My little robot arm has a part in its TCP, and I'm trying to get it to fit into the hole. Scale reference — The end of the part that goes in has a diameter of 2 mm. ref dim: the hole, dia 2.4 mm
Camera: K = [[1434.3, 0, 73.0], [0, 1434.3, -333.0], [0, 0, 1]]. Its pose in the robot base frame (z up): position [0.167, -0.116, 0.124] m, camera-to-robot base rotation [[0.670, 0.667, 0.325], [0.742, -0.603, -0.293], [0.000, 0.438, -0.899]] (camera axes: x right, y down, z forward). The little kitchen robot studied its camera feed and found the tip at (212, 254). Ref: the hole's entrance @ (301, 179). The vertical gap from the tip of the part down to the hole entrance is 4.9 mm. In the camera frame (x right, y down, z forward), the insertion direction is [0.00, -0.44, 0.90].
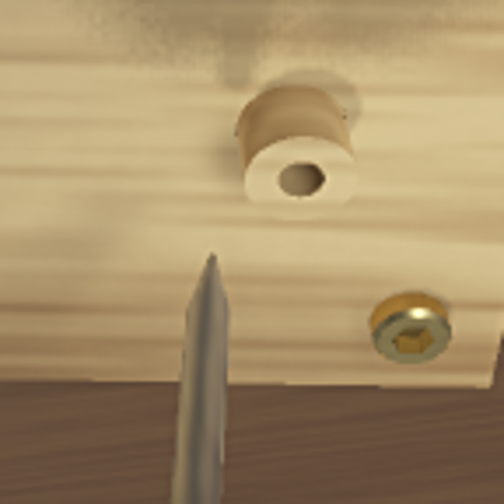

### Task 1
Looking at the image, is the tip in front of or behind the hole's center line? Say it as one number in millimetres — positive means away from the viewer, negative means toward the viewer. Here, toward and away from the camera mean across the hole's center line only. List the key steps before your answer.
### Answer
Tip at (212, 254), hole at (301, 179)
Gap along the axis ≈ 4.9 mm
Pushed straight in, it lands at (204, 175)
Its miss has a component of 15.5 px toward the viewer
Scale that way ≈ 14.81 px/mm
Offset = 15.5 / 14.81 = 1.0 mm
So: -1.0

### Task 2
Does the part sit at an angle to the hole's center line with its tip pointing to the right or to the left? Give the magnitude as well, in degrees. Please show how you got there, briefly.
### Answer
Tip at (212, 254)
10 mm back along its center line: (198, 465)
If it were straight, that would be at (234, 453)
The difference has a component of 38.2 px to the left
At about 24.45 px/mm, that's 38.2 / 24.45 = 1.6 mm
Its tail end leans asin(1.6 / 10) = 9° that way, so its tip points to the right
So: Right, 9°

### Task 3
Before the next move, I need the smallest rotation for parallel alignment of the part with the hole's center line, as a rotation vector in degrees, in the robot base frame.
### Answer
[-10, 1, 0]

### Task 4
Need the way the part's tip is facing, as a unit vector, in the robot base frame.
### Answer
[0.02, 0.17, -0.98]

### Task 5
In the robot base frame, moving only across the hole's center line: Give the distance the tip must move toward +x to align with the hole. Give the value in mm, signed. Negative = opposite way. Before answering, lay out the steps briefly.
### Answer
Move to the right ≈ 4.8 mm, along [0.54, 0.84, 0.00]
Move away from the viewer ≈ 1.0 mm, along [0.84, -0.54, 0.00]
x: 4.8 × 0.54 + 1.0 × 0.84 = 3.4 mm
So: +3.4

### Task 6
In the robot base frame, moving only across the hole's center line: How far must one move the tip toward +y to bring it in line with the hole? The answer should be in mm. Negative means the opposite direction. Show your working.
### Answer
Move to the right ≈ 4.8 mm, along [0.54, 0.84, 0.00]
Move away from the viewer ≈ 1.0 mm, along [0.84, -0.54, 0.00]
y: 4.8 × 0.84 + 1.0 × -0.54 = 3.5 mm
So: +3.5

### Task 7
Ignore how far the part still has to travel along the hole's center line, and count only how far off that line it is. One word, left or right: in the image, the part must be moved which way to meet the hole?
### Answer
right

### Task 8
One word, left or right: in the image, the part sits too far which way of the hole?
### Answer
left

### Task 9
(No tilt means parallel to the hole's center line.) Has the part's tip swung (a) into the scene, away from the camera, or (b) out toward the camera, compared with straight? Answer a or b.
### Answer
b

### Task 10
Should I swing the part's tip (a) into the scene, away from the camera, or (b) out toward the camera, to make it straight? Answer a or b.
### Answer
a

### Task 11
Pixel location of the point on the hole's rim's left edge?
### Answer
(278, 182)

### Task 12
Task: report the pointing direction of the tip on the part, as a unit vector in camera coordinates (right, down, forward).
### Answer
[0.14, -0.52, 0.84]
